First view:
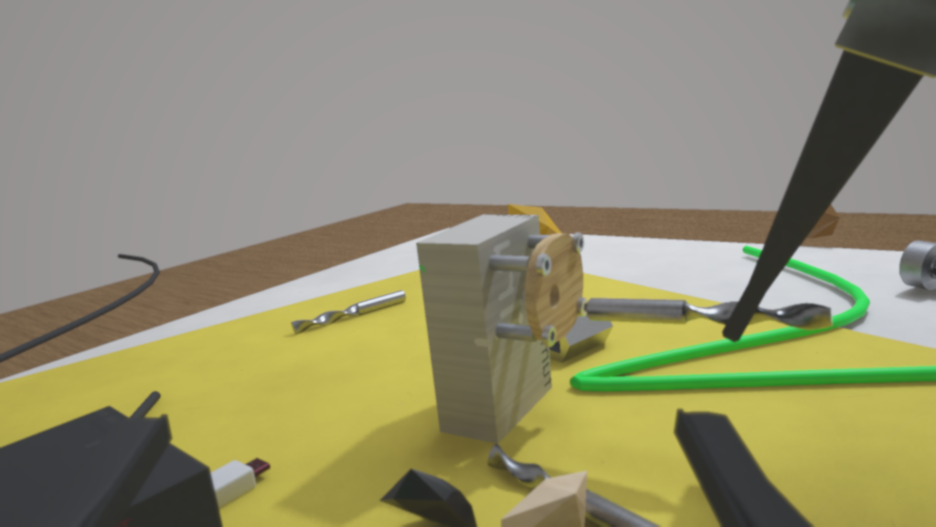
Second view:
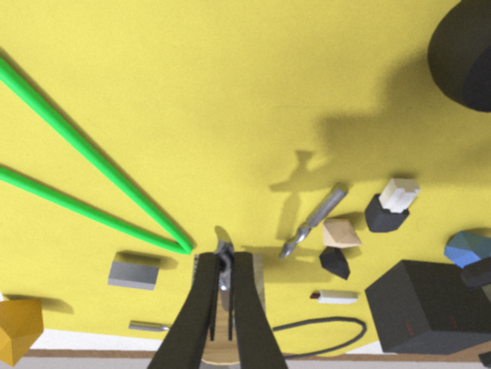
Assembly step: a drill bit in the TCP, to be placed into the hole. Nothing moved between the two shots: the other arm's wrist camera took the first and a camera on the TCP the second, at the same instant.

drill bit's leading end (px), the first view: (589, 309)
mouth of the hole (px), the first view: (554, 296)
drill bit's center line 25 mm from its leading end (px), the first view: (666, 311)
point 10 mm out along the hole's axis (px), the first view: (583, 298)
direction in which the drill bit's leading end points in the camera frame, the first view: [-0.85, 0.01, 0.53]
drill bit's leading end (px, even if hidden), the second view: (229, 304)
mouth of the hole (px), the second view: (237, 321)
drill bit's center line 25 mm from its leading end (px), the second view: (227, 285)
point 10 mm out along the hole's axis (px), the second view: (237, 314)
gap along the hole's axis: 10.2 mm
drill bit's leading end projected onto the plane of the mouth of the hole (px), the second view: (229, 311)
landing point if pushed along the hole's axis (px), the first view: (560, 306)

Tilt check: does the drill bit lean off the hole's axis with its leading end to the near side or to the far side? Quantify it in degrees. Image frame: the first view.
1° to the far side

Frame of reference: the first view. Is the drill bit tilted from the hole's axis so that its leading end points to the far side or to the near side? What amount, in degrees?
1° to the far side

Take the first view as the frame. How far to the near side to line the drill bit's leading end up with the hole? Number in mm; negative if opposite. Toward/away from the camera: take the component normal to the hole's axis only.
5.3

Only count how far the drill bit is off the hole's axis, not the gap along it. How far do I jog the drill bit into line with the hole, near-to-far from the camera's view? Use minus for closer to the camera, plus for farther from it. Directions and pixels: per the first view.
-5.3 mm

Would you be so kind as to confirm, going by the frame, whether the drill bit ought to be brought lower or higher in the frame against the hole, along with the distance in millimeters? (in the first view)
Higher, 3.2 mm

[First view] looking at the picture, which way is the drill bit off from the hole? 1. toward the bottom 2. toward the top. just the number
1

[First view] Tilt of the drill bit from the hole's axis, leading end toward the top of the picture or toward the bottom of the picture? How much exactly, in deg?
3° down

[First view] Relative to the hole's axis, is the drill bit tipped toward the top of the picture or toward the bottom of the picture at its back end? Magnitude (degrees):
3° up
